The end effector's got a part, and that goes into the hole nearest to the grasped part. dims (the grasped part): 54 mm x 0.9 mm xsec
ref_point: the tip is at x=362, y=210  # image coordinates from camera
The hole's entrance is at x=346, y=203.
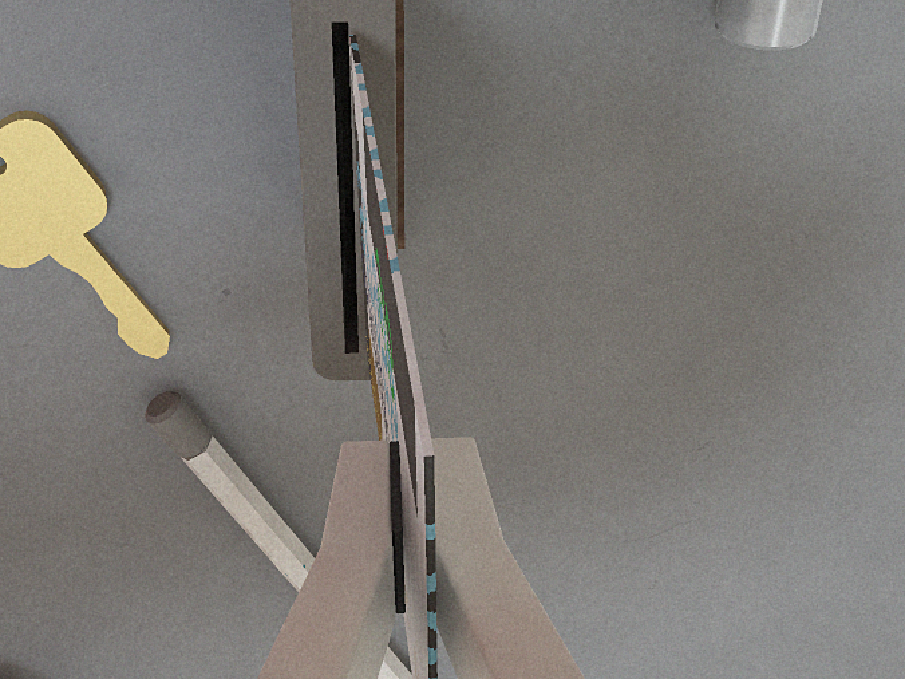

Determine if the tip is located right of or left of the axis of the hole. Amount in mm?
right, 2 mm
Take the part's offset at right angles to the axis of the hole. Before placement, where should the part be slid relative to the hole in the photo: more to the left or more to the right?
It should be slid more to the left.
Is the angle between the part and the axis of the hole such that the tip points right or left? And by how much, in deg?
left, 4.6°
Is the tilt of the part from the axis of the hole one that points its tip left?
yes
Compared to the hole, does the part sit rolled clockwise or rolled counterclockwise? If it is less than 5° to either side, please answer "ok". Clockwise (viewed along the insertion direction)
ok
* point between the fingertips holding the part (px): x=409, y=482
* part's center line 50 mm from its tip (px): x=396, y=428
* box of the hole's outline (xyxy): [331, 22, 359, 352]
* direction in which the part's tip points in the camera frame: [-0.11, -0.67, 0.74]
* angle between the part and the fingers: 4.7°
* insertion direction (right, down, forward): [-0.02, -0.67, 0.74]
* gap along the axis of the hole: 2 mm
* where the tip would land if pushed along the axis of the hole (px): x=362, y=204
